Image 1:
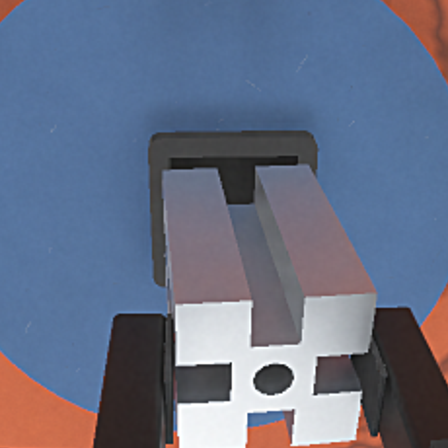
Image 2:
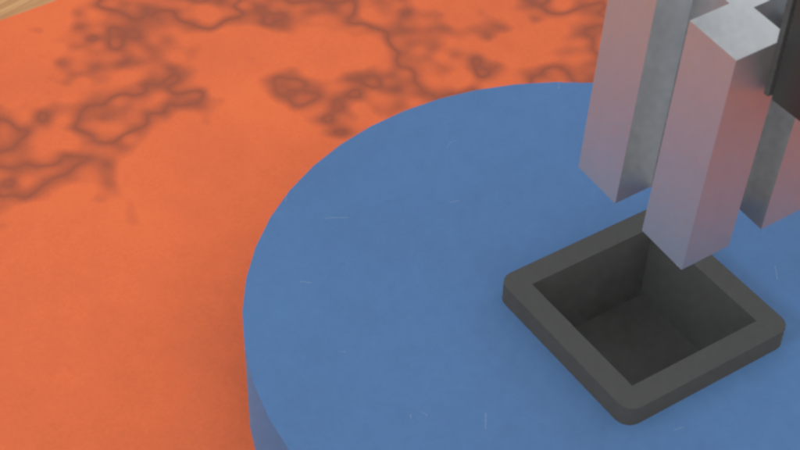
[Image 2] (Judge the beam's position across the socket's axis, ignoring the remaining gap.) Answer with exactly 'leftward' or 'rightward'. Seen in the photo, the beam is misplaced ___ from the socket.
rightward
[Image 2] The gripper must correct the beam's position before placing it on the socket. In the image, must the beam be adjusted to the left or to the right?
To the left
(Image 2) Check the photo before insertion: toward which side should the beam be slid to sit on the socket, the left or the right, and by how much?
The left, 4.7 mm
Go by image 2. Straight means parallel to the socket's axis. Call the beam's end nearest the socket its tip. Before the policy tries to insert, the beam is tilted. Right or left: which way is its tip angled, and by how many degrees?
Left, 2 degrees
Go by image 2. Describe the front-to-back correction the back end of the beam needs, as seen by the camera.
Leaning away from the camera
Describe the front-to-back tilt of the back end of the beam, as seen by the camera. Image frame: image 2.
Leaning toward the camera
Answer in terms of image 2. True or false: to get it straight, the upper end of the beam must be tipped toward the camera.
False
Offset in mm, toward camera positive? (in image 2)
-6.8 mm
